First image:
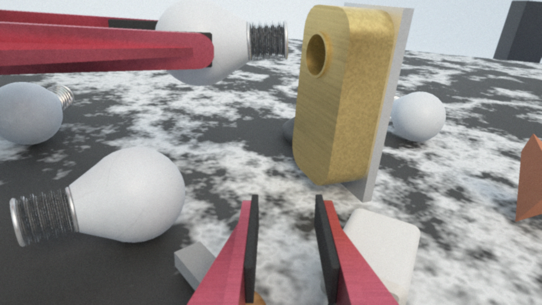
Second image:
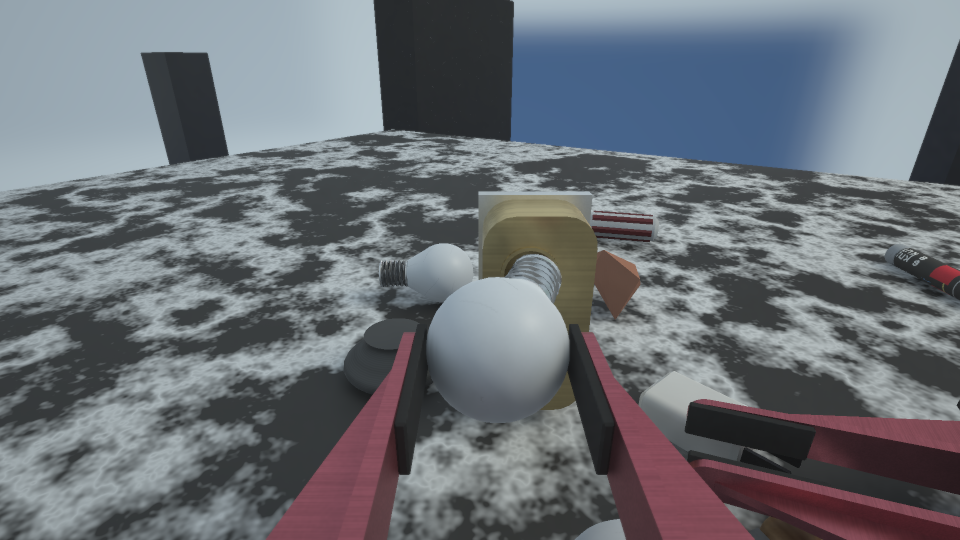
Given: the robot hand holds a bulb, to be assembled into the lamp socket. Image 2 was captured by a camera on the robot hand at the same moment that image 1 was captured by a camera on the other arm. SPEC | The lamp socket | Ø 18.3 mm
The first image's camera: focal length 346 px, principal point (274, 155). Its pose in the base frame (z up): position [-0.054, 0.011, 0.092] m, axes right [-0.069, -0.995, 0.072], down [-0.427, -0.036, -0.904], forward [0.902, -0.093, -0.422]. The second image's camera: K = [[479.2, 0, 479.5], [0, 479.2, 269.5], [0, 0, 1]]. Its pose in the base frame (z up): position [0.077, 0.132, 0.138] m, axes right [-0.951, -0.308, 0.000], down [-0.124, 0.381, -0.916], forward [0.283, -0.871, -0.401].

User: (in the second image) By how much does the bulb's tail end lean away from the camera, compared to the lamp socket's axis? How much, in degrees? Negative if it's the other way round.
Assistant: 1
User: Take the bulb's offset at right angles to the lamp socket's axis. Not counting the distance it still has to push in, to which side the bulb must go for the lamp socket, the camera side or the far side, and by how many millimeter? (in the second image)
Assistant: To the far side, 6.0 mm.
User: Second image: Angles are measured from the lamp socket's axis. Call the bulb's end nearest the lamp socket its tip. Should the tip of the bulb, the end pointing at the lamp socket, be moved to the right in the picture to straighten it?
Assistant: No
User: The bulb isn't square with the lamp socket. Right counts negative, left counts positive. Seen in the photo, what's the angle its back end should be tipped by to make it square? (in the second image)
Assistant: -22°
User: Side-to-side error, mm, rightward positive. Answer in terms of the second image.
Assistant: 2.2 mm
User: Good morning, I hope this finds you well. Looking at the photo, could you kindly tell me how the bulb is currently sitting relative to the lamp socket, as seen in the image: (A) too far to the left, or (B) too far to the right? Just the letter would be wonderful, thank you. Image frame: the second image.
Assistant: B
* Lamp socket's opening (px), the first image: (315, 55)
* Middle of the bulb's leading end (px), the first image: (287, 39)
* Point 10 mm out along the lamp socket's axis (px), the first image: (295, 54)
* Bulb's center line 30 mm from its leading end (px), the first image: (218, 42)
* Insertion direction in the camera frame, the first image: [0.93, -0.10, 0.37]
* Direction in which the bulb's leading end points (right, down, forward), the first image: [1.00, -0.04, 0.00]
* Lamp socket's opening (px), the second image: (529, 275)
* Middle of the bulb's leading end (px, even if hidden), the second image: (536, 276)
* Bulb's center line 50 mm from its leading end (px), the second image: (481, 378)
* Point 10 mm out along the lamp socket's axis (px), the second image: (532, 287)
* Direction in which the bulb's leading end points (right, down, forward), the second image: [0.36, -0.47, 0.81]
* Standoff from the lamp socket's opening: 15.0 mm
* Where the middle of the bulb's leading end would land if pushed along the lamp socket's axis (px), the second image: (532, 258)
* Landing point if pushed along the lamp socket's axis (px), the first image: (317, 40)
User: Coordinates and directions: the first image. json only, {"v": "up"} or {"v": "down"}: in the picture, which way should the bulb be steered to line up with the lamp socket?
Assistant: {"v": "down"}
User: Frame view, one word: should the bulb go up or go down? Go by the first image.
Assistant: down
